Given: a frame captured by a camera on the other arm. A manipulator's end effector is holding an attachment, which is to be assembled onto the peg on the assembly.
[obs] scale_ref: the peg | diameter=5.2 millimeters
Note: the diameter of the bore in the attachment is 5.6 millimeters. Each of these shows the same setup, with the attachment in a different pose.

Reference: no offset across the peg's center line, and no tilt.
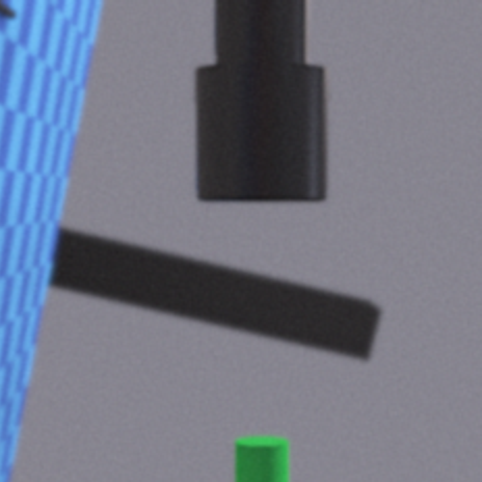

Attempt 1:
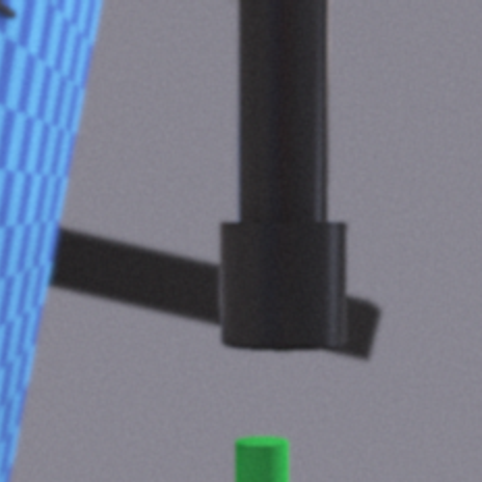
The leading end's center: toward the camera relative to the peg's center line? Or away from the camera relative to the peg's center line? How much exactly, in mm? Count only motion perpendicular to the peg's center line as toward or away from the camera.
Away, 2.4 mm
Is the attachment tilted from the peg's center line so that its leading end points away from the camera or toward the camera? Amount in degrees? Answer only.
0°
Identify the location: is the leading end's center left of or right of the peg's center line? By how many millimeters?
Right, 2.0 mm

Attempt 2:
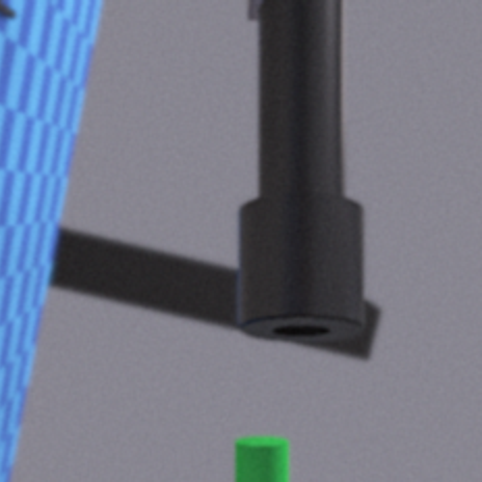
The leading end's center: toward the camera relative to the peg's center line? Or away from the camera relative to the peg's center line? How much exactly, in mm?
Away, 1.2 mm
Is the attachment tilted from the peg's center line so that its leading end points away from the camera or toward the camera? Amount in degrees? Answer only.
Toward, 17°
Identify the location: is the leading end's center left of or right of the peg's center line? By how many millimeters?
Right, 3.7 mm

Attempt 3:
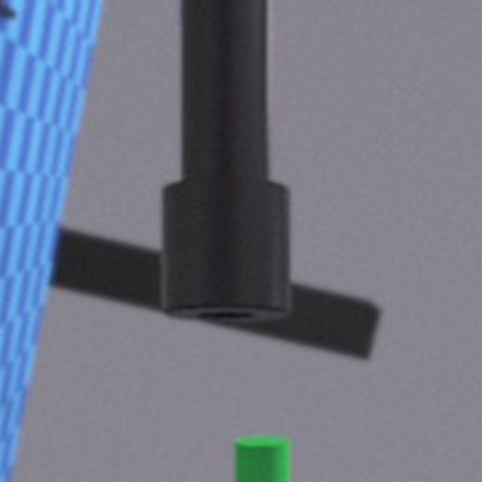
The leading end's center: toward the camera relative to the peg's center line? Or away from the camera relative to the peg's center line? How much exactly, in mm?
Toward, 0.1 mm
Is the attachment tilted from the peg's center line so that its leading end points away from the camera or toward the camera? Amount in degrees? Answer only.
Toward, 11°
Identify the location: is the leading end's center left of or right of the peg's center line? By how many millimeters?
Left, 3.3 mm

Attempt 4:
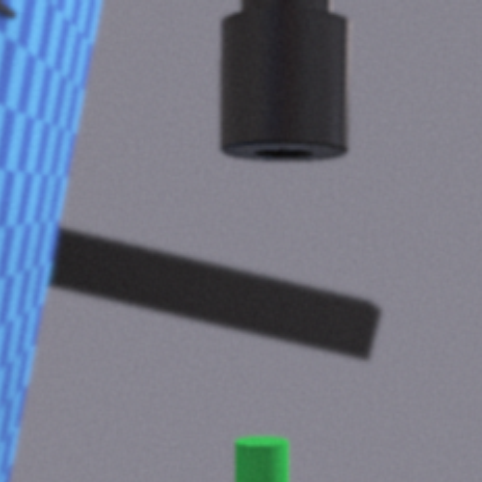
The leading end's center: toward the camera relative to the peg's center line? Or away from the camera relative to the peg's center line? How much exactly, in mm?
Away, 2.4 mm
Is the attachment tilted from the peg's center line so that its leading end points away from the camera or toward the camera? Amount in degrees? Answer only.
Toward, 6°
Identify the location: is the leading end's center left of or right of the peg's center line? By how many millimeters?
Right, 2.1 mm

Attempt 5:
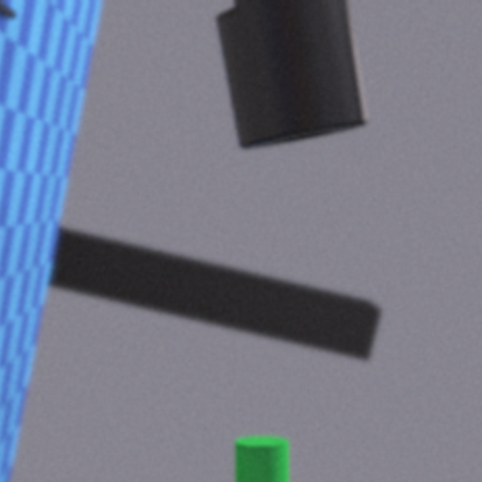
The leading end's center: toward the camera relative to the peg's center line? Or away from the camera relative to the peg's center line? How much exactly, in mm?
Away, 1.3 mm
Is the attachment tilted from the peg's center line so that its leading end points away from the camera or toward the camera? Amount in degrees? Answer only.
0°
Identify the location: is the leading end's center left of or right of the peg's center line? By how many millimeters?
Right, 3.8 mm

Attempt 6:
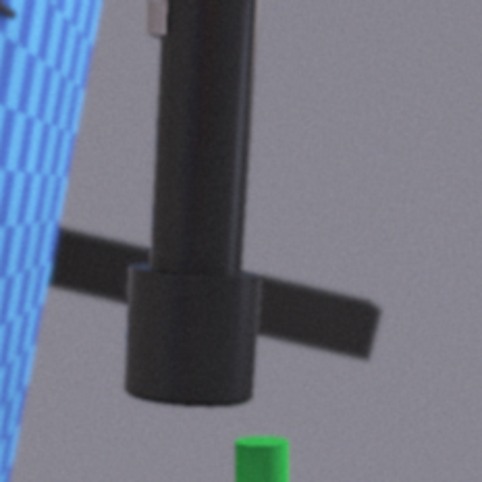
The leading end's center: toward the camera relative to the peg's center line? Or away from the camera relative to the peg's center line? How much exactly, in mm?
Toward, 2.2 mm
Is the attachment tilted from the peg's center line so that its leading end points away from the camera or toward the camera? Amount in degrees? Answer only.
Away, 1°
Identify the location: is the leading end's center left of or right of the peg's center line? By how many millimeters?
Left, 6.9 mm

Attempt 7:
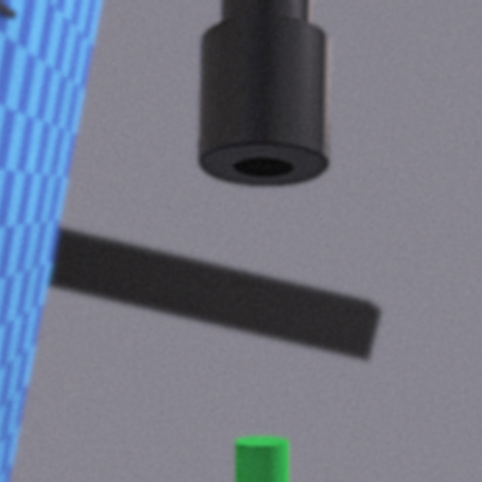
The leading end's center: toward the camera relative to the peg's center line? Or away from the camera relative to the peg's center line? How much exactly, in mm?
Toward, 0.1 mm
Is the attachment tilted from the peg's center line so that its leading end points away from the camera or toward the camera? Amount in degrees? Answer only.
Toward, 17°
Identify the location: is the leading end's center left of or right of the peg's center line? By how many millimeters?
Right, 0.2 mm
